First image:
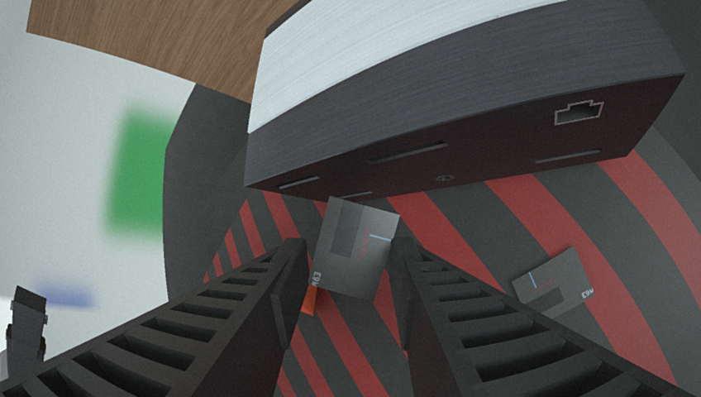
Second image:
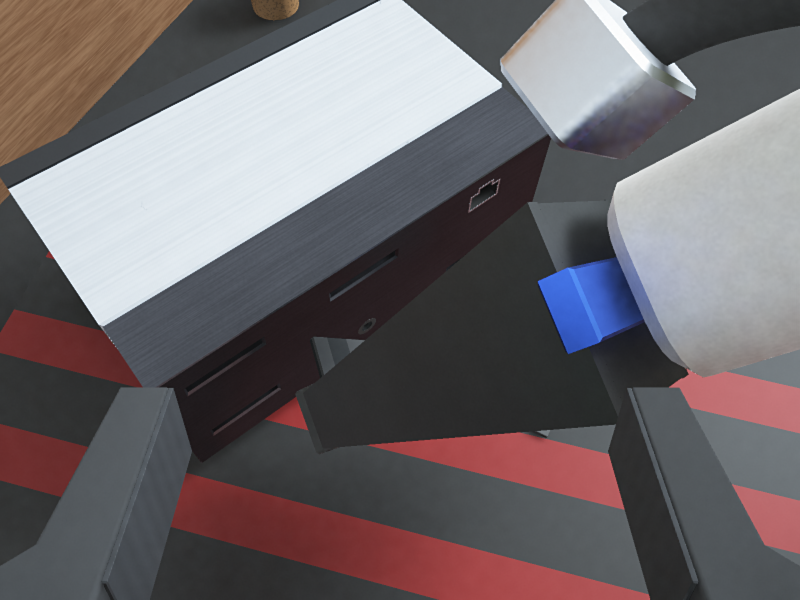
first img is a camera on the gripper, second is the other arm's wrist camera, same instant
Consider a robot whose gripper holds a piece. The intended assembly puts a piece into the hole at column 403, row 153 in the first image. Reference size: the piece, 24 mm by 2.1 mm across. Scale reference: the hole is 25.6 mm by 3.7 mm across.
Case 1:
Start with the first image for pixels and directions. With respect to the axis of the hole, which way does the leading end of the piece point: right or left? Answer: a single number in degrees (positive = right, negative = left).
17
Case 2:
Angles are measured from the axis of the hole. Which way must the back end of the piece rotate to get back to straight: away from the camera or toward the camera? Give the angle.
Toward the camera, 13°
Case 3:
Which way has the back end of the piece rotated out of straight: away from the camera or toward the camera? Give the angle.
Away from the camera, 13°
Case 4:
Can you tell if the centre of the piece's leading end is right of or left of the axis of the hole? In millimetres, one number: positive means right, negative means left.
-13
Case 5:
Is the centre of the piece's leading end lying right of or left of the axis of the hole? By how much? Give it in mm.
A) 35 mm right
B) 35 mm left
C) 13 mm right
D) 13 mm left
D
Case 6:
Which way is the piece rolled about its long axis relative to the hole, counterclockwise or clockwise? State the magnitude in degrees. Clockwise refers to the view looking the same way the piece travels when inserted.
Clockwise, 37°
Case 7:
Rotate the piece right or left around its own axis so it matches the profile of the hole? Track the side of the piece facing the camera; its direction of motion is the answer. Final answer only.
Left
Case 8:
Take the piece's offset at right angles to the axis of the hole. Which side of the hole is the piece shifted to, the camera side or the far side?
The far side, 13 mm.
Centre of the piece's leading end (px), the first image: (364, 204)
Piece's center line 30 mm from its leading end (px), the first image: (341, 287)
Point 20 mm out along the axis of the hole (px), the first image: (407, 221)
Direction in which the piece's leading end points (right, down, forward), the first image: [0.26, -0.96, -0.06]
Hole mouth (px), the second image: (364, 274)
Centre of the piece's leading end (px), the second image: (344, 340)
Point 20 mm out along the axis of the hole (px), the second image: (404, 319)
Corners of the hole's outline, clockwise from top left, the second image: (331, 293), (396, 250), (396, 256), (332, 299)
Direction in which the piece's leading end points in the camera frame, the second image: [-0.30, -0.84, 0.45]
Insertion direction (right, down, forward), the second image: [-0.63, -0.68, 0.37]
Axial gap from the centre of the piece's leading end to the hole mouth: 13 mm
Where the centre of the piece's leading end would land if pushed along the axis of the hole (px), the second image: (319, 311)
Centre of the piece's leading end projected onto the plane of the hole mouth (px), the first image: (364, 168)
